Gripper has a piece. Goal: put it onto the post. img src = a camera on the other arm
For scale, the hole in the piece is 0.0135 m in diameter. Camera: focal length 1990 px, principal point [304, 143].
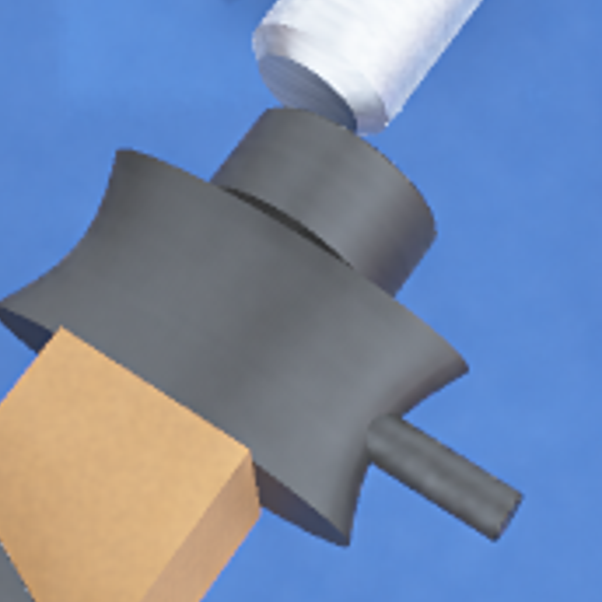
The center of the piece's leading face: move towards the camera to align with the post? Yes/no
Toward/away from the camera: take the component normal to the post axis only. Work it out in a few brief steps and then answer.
Leading end at [348, 177], post at [307, 96]
Gap along the axis ≈ 2.1 mm
Pushed straight on, it lands at [363, 157]
Its miss has a component of 15.1 px away from the camera
Scale that way ≈ 4.99 px/mm
Offset = 15.1 / 4.99 = 3.0 mm
Answer: Yes

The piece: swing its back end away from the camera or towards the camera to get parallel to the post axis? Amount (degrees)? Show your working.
Leading end at [348, 177]
30 mm back along its center line: [114, 489]
If it were straight, that would be at [114, 489]
The difference has a component of 0.0 px towards the camera
At about 2.62 px/mm, that's 0.0 / 2.62 = 0.0 mm
Its back end leans asin(0.0 / 30) = 0° that way
Answer: 0 deg

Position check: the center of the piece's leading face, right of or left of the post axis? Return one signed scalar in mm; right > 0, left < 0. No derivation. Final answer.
6.3

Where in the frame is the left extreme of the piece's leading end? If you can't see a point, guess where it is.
[262, 112]

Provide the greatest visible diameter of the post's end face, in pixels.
120

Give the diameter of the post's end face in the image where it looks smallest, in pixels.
46

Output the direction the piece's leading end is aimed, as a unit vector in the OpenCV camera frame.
[0.56, -0.74, 0.37]
